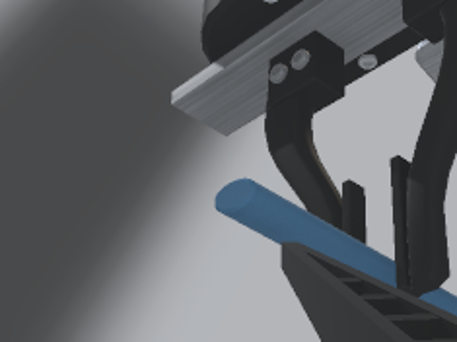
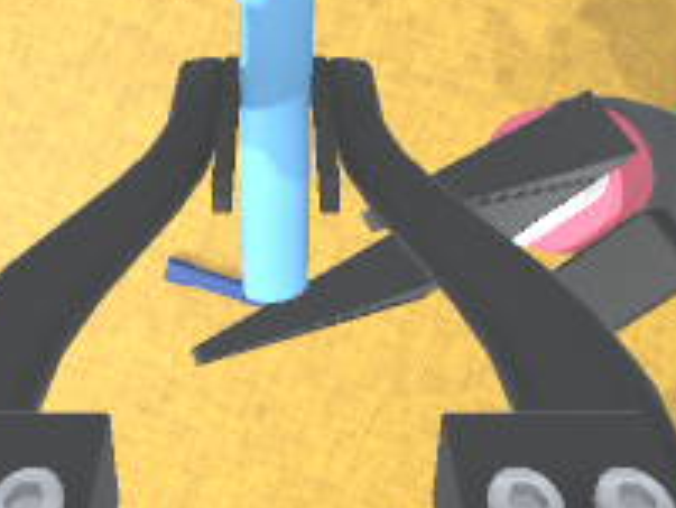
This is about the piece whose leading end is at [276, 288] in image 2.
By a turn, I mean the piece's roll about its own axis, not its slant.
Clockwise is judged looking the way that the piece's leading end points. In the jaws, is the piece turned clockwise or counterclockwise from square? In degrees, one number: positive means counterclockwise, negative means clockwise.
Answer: 12.8
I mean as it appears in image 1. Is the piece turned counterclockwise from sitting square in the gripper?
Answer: no
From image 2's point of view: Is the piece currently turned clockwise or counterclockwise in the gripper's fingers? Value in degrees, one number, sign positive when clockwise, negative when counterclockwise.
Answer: -12.8
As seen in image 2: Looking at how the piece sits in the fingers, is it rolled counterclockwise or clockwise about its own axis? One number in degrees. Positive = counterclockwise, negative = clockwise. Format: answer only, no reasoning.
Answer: 12.8
